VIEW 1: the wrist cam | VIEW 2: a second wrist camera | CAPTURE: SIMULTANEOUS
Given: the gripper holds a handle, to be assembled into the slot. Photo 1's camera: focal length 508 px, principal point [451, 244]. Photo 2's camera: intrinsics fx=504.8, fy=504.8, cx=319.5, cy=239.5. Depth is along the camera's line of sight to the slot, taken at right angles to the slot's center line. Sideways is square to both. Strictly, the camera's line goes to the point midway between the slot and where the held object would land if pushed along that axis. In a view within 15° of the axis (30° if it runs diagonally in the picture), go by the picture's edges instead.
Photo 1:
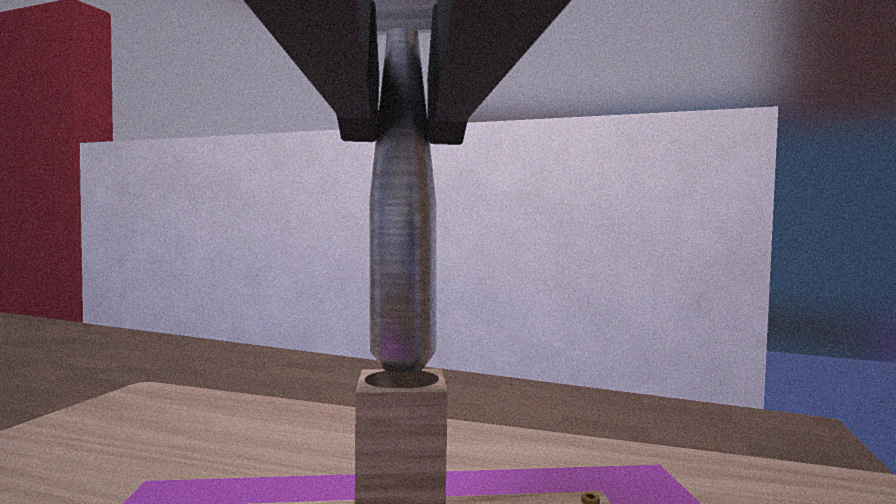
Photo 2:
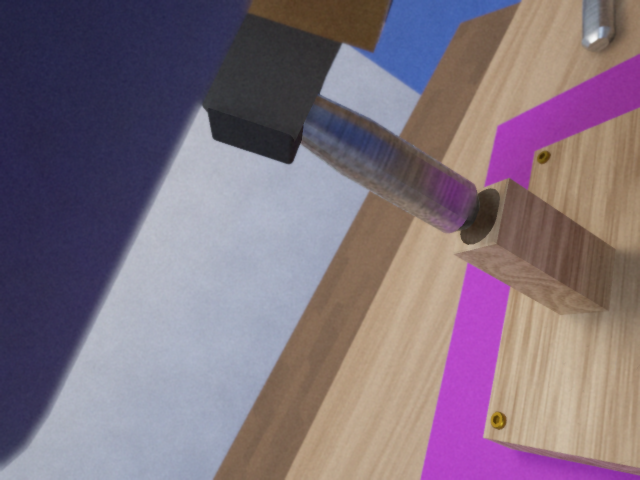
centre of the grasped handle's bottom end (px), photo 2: [469, 214]
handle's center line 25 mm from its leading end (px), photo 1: [403, 255]
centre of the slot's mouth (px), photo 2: [479, 216]
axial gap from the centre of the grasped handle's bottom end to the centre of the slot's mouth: 2 mm
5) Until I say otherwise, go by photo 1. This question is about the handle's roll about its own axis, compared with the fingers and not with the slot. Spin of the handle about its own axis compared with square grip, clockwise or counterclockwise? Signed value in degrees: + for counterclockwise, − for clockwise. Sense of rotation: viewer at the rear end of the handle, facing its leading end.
-13
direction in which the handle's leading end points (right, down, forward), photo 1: [0.00, 1.00, 0.06]
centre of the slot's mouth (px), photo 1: [402, 378]
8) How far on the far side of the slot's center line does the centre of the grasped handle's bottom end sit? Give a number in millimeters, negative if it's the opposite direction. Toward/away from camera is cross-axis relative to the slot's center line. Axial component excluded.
2
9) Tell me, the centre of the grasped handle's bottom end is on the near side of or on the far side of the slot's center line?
far side
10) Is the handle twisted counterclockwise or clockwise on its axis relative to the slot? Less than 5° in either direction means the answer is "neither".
clockwise
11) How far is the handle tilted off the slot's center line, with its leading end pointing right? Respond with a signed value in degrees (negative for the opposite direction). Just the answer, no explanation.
1
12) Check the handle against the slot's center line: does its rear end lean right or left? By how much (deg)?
1° left
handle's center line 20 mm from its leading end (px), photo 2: [409, 178]
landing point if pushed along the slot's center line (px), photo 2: [473, 217]
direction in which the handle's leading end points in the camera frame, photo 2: [0.83, 0.42, 0.36]
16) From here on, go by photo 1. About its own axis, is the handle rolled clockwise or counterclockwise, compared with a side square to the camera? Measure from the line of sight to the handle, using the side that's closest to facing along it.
clockwise
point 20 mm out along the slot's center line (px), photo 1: [403, 287]
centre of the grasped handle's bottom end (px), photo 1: [403, 368]
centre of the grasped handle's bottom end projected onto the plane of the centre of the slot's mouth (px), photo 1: [403, 375]
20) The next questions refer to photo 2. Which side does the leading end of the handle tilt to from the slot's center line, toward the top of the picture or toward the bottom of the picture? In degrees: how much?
1° up
